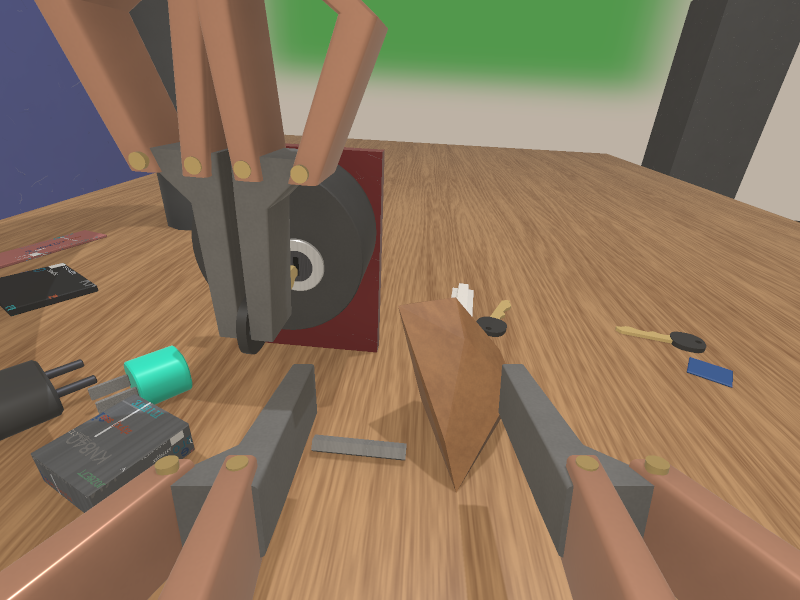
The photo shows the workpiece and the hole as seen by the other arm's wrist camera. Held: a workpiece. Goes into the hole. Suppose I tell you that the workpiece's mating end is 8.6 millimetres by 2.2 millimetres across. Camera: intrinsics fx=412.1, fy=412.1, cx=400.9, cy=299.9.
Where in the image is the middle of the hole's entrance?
(296, 266)
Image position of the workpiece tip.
(294, 272)
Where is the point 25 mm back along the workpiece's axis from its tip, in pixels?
(274, 297)
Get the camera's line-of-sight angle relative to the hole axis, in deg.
29
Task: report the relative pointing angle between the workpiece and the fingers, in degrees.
90
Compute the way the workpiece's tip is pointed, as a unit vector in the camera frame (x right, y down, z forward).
[0.09, -0.45, 0.89]
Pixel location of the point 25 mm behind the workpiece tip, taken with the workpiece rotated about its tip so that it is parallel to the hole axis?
(274, 297)
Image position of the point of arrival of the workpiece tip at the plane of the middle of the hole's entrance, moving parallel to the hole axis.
(296, 270)
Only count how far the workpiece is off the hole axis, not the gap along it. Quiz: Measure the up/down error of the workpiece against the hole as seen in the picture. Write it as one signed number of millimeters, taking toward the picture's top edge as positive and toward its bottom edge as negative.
-1.8 mm
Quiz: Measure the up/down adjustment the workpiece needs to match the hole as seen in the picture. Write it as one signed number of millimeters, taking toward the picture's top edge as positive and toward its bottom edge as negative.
+1.8 mm
